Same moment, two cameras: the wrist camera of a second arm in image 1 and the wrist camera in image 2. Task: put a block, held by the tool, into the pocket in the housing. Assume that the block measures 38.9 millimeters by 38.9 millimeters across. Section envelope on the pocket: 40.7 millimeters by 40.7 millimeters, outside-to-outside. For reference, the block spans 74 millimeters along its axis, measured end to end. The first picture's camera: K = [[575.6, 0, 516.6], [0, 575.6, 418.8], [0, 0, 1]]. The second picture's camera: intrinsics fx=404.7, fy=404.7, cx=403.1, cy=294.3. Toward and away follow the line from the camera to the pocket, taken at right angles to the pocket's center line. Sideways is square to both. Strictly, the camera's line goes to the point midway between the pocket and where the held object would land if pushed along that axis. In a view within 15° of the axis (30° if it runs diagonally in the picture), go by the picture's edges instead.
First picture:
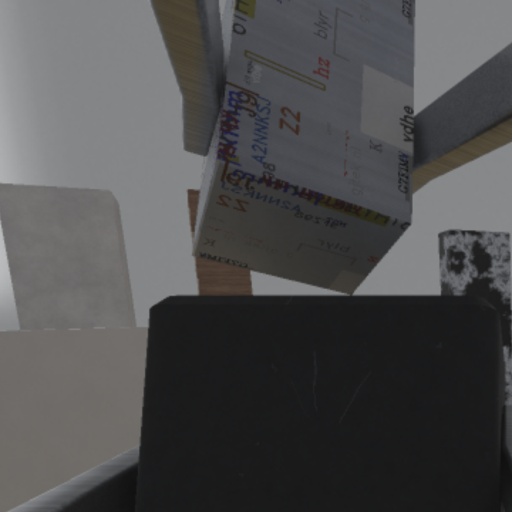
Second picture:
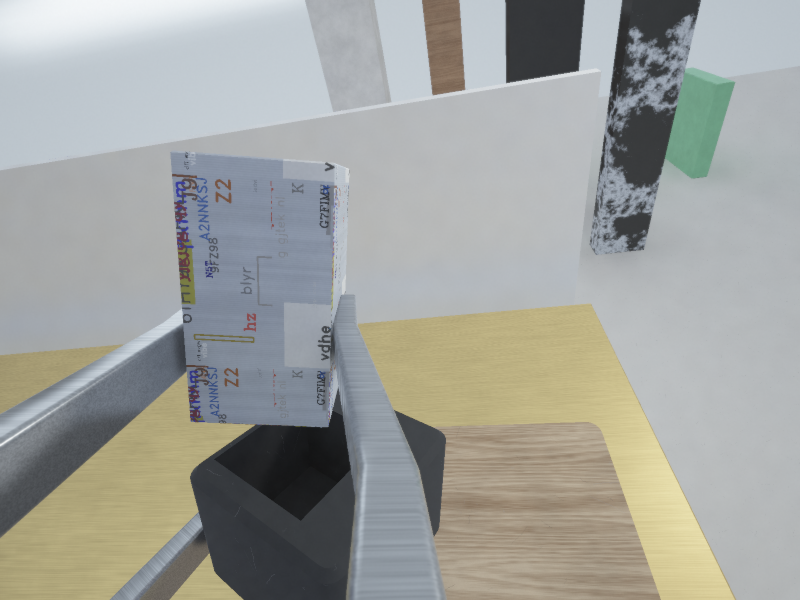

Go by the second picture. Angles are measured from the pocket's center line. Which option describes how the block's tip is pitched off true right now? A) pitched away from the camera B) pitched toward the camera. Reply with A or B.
B

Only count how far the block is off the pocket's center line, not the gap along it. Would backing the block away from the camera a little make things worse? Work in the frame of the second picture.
Yes

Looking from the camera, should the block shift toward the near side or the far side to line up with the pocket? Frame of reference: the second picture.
Near side

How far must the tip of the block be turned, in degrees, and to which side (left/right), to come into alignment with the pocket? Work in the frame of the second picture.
6 degrees, right

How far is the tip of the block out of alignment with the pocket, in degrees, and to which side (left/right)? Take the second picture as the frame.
6 degrees, left

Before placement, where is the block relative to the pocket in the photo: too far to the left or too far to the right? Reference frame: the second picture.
It's too far to the left.

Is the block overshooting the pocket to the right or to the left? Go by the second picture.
left

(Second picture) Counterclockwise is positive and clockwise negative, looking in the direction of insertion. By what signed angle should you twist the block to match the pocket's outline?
-35°
